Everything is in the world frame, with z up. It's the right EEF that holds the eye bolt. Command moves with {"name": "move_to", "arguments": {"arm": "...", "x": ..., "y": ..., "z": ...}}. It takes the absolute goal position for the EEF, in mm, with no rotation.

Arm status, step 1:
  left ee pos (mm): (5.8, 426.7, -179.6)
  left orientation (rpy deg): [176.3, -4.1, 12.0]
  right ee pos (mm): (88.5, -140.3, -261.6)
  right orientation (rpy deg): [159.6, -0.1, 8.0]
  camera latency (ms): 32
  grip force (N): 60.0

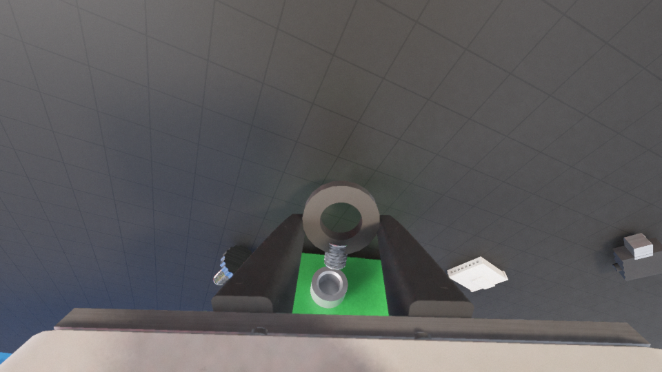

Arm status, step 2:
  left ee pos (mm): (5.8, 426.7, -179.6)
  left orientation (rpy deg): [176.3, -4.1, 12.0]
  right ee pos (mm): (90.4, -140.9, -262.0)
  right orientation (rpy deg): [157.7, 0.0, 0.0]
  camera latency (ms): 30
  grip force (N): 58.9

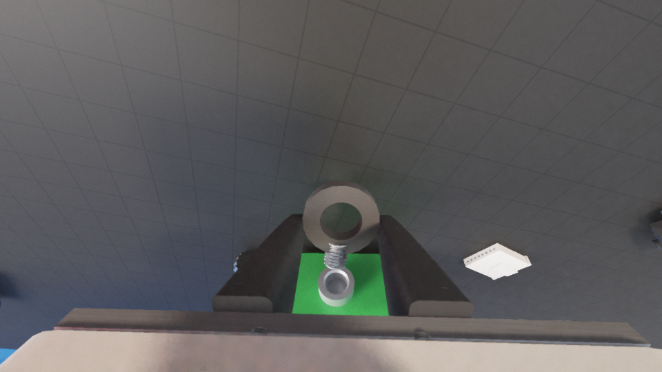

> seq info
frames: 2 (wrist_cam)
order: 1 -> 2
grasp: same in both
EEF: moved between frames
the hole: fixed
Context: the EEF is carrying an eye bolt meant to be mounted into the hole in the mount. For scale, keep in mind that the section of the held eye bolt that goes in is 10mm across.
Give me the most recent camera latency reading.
30 ms
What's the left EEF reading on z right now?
-179.6
